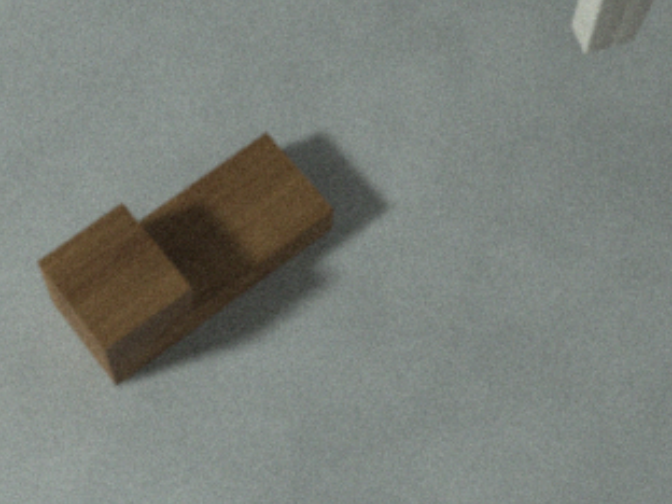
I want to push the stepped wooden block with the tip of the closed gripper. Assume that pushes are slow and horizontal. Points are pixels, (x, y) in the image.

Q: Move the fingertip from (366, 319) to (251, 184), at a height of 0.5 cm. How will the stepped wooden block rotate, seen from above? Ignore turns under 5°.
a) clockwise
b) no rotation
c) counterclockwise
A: c
